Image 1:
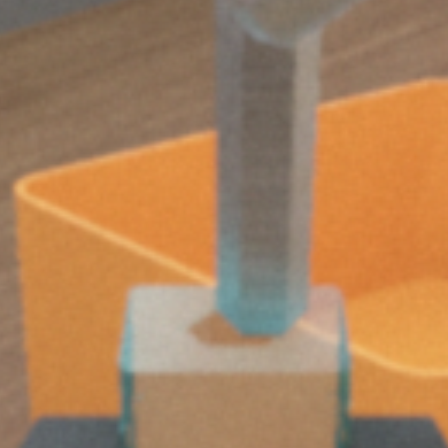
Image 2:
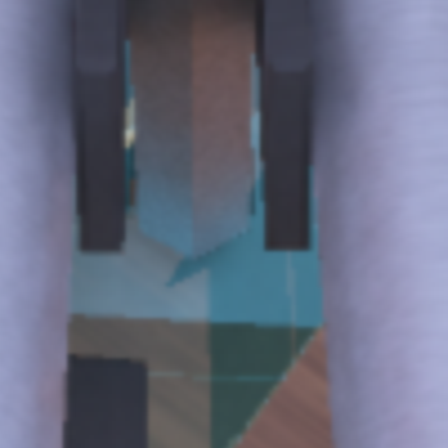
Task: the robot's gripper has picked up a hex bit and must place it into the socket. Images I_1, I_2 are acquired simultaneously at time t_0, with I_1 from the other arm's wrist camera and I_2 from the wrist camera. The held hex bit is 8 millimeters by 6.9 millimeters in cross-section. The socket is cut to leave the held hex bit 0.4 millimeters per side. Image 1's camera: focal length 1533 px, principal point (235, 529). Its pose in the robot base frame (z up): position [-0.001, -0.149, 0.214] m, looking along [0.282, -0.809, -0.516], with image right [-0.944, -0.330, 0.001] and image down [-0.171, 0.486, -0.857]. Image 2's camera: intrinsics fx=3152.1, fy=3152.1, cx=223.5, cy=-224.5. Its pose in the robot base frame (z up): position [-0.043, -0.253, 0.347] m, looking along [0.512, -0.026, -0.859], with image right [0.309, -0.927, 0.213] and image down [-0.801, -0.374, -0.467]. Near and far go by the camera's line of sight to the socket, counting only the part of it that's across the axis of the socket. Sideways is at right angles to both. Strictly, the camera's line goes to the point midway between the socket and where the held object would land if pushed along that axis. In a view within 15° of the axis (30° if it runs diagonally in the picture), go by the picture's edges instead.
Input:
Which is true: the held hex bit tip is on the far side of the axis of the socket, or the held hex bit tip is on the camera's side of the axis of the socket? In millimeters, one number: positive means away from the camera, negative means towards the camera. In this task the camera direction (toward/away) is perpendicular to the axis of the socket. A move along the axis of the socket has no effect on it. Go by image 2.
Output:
-2.1

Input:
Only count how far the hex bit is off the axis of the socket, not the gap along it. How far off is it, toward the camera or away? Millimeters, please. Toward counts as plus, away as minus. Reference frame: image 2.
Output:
+2.1 mm

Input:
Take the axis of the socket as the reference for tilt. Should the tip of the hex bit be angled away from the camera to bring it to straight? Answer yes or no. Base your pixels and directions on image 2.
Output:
no

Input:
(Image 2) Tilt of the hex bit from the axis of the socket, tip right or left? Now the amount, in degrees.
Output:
Right, 10°

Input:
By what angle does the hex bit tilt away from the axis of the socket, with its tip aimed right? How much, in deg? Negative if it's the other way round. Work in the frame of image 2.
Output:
10
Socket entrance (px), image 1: (235, 326)
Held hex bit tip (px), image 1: (262, 315)
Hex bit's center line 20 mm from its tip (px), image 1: (266, 102)
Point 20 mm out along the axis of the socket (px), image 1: (235, 97)
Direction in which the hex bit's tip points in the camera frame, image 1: [-0.01, 0.73, 0.68]
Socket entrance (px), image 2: (190, 175)
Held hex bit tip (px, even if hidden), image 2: (192, 203)
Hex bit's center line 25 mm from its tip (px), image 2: (191, 48)
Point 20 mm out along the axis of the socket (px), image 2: (256, 53)
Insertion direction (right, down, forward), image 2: [-0.20, 0.47, 0.86]
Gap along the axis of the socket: 1.1 mm
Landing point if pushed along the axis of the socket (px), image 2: (189, 209)
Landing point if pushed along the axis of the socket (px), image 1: (261, 327)
